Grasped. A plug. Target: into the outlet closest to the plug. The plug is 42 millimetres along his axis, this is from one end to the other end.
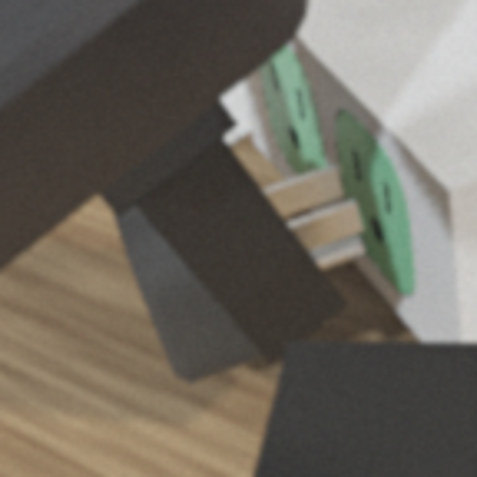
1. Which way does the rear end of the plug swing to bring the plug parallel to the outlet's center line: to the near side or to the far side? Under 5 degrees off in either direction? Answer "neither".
near side
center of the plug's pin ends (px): (356, 218)
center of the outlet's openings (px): (374, 204)
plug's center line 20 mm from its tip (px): (255, 254)
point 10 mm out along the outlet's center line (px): (326, 221)
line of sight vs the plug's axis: 84 degrees
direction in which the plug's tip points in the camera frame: [0.93, -0.35, 0.14]
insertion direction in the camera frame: [0.87, -0.36, 0.33]
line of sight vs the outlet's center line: 72 degrees
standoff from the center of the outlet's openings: 3.1 mm
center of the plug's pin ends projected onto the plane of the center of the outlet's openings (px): (371, 212)
